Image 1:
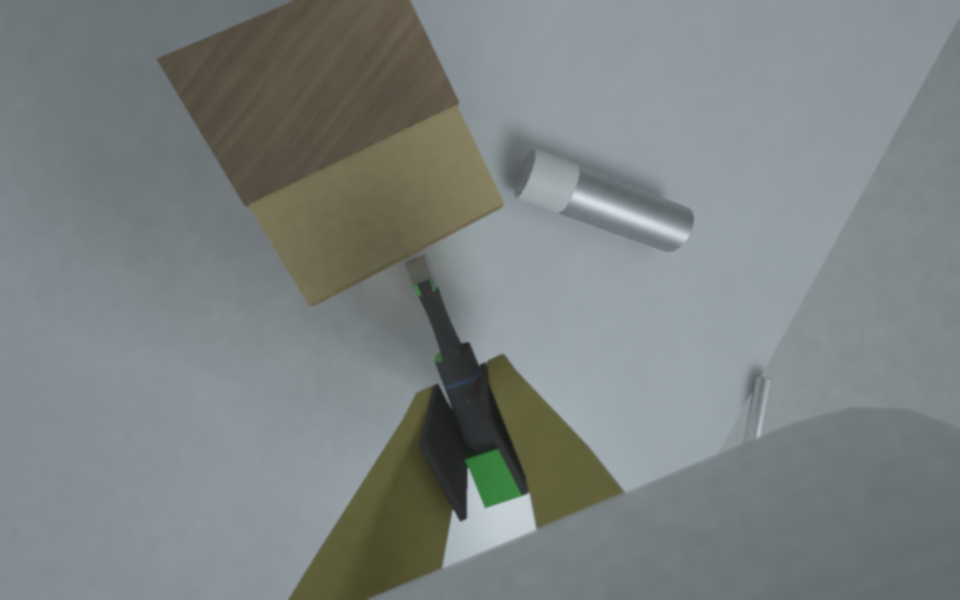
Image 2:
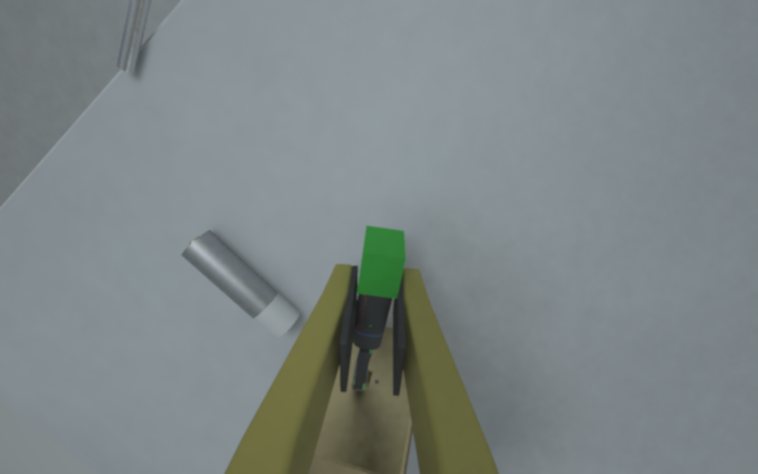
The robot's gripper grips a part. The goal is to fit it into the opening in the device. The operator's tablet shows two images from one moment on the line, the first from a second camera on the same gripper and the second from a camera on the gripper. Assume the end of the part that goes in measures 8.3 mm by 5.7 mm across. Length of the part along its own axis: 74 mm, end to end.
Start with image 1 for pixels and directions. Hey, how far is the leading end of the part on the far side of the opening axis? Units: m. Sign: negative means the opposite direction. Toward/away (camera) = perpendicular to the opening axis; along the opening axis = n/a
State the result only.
-0.0037

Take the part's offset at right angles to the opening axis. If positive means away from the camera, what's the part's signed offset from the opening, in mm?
-3.7 mm

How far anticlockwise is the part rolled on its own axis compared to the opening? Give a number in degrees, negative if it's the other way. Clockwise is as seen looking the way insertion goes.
12.2

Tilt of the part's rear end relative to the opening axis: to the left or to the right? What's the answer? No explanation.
left

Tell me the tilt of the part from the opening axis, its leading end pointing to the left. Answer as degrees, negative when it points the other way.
-6.9
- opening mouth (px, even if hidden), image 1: (410, 252)
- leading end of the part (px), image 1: (416, 258)
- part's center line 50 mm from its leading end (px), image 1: (477, 416)
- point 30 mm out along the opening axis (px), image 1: (458, 342)
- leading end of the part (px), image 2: (359, 382)
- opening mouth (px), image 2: (362, 378)
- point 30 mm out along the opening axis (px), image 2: (362, 329)
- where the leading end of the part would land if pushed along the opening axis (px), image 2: (359, 385)
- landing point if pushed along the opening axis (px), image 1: (412, 251)

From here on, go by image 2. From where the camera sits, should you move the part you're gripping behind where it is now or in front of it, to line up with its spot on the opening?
Behind

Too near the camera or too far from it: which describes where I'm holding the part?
Too near the camera.

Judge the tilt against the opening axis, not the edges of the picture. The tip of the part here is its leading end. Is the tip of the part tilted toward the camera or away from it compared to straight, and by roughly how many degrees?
Away from the camera, 1.6°

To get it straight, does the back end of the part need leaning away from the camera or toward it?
Away from the camera
